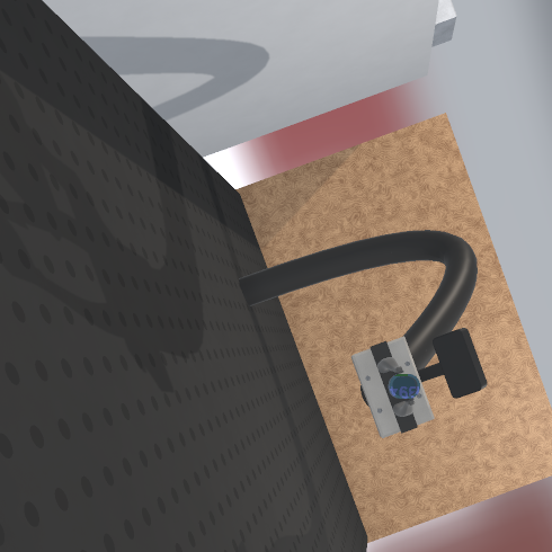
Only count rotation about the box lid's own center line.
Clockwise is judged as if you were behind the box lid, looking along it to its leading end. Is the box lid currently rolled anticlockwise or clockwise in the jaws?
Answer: anticlockwise

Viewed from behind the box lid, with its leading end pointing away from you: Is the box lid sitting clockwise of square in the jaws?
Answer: no

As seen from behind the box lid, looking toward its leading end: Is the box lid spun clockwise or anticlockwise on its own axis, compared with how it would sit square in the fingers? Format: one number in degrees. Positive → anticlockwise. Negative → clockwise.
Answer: 21.2
